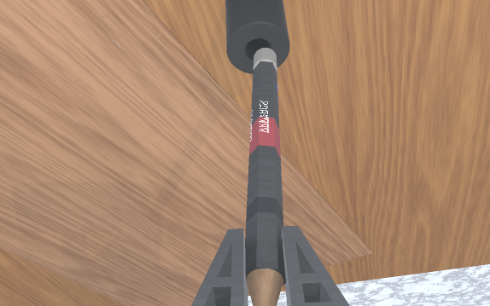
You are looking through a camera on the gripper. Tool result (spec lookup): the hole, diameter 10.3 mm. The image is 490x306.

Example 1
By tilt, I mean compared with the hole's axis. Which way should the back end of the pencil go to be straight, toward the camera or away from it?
Away from the camera, by 14°.

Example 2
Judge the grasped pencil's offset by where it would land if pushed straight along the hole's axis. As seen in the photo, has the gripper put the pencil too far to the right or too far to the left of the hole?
It has put it too far to the right.

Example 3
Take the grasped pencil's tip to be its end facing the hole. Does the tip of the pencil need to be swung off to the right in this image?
No.

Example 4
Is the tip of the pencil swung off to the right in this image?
Yes.

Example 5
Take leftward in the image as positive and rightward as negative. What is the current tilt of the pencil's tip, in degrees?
-3°
